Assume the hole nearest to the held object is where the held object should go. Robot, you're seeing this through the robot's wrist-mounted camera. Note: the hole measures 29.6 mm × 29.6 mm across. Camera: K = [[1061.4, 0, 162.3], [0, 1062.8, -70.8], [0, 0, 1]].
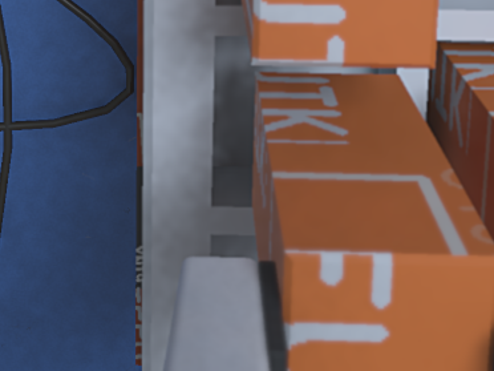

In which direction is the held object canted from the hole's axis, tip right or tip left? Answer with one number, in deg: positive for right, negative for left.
0.1
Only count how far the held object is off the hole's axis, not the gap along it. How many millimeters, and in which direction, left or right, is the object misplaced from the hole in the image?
3 mm, right
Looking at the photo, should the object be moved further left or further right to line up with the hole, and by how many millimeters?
Further left, 3 mm
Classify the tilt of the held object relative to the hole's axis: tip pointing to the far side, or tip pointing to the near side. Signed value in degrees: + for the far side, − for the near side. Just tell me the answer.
0.0
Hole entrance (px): [303, 124]
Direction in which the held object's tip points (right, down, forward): [0.03, -0.19, 0.98]
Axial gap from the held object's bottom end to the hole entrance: 6 mm
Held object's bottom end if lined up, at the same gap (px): [307, 138]
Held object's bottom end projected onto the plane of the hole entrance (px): [319, 124]
